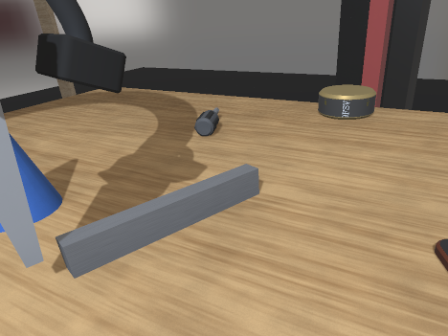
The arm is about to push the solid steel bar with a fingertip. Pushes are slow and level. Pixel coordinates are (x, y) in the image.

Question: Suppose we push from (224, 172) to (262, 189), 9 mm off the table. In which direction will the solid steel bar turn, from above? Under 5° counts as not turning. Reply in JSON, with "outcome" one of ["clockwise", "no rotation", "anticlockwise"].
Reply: {"outcome": "clockwise"}
